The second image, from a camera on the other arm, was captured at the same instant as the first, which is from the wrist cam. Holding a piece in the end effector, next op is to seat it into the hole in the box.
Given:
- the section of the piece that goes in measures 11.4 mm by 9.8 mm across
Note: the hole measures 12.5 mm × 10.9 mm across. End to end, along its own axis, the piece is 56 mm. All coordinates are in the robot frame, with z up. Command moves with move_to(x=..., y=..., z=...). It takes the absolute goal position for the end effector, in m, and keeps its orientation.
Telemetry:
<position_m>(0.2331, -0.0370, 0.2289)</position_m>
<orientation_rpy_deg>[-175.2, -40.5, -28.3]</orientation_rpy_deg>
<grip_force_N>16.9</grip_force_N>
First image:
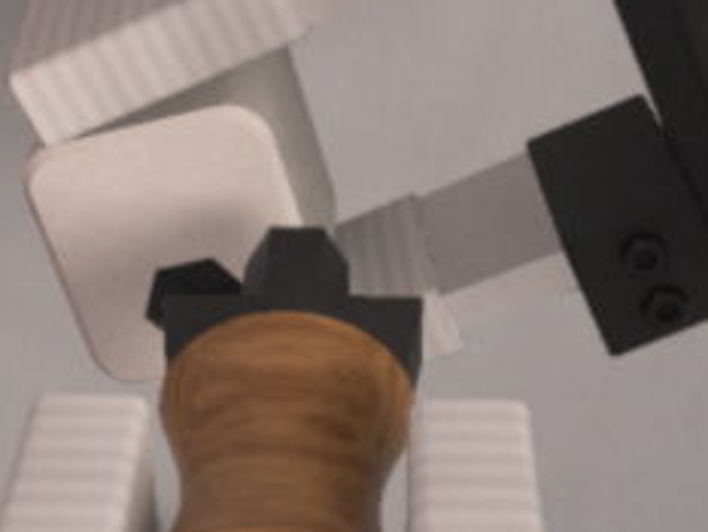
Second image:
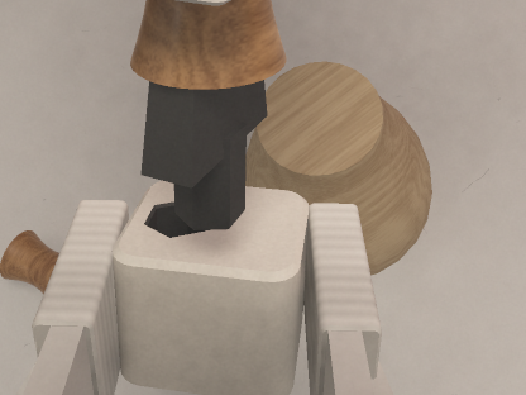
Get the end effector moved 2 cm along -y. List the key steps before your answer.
Now at (0.2331, -0.0370, 0.2289)
Move by (0.0000, -0.0200, 0.0000)
x: 0.2331 + 0.0000 = 0.2331
y: -0.0370 - 0.0200 = -0.0570
z: 0.2289 + 0.0000 = 0.2289
So: move_to(x=0.2331, y=-0.0570, z=0.2289)
